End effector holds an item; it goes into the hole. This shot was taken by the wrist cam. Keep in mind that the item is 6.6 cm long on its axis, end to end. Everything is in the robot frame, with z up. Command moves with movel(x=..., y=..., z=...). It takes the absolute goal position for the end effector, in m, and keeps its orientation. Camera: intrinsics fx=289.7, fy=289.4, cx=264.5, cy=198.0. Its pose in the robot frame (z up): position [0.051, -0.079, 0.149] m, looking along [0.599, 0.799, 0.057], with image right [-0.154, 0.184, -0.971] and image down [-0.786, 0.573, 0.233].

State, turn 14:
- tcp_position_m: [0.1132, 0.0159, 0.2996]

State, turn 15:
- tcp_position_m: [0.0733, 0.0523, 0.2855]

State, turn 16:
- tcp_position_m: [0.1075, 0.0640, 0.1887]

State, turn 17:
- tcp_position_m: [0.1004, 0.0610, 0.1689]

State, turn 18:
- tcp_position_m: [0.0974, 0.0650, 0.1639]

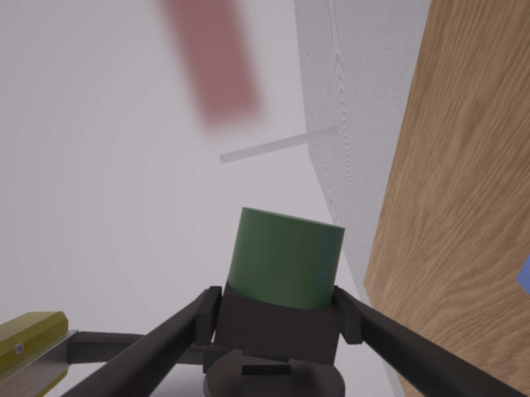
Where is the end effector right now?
[0.0974, 0.0650, 0.1639]

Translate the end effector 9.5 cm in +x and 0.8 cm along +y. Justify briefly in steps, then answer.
Now at [0.0974, 0.0650, 0.1639]
Move by [0.0950, 0.0080, 0.0000]
x: 0.0974 + 0.0950 = 0.1924
y: 0.0650 + 0.0080 = 0.0730
z: 0.1639 + 0.0000 = 0.1639
Answer: movel(x=0.1924, y=0.0730, z=0.1639)

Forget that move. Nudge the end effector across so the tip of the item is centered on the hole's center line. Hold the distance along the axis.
movel(x=0.0949, y=0.0618, z=0.1627)

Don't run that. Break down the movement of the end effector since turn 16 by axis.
[-0.0101, 0.0010, -0.0248]
